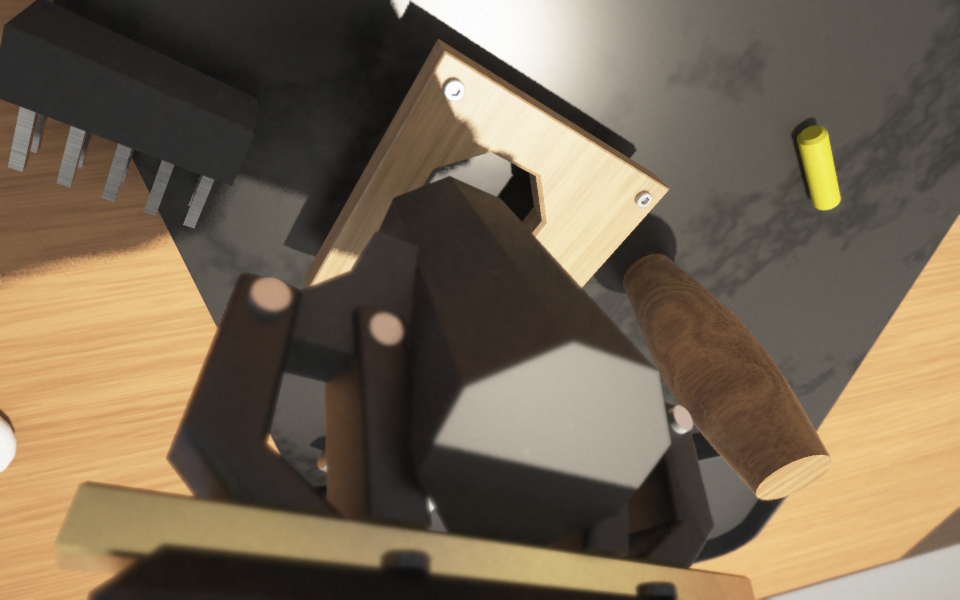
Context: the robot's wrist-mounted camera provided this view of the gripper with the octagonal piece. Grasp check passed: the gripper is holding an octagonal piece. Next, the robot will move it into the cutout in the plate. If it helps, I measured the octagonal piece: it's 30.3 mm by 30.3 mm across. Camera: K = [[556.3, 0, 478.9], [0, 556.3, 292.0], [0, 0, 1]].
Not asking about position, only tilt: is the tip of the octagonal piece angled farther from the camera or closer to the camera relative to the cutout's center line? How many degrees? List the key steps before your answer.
If it were straight, the octagonal piece would be seen about 38° from end-on
It's seen about 25° from end-on
Its tail end leans 38 - 25 = 13° closer to the camera, so its tip points farther from the camera
So: 13 deg farther
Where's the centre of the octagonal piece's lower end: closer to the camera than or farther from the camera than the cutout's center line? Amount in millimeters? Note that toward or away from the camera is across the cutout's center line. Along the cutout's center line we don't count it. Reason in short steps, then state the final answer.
Tip at (445, 248), cutout at (476, 220)
Gap along the axis ≈ 15.2 mm
Pushed straight in, it lands at (433, 211)
Its miss has a component of 23.0 px closer to the camera
Scale that way ≈ 3.35 px/mm
Offset = 23.0 / 3.35 = 6.9 mm
So: 6.9 mm closer
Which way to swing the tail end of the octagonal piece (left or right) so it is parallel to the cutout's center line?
left
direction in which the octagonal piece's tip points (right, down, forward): [-0.25, -0.45, 0.86]
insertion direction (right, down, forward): [-0.23, -0.65, 0.73]
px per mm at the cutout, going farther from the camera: 3.2
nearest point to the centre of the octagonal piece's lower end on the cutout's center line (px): (491, 256)
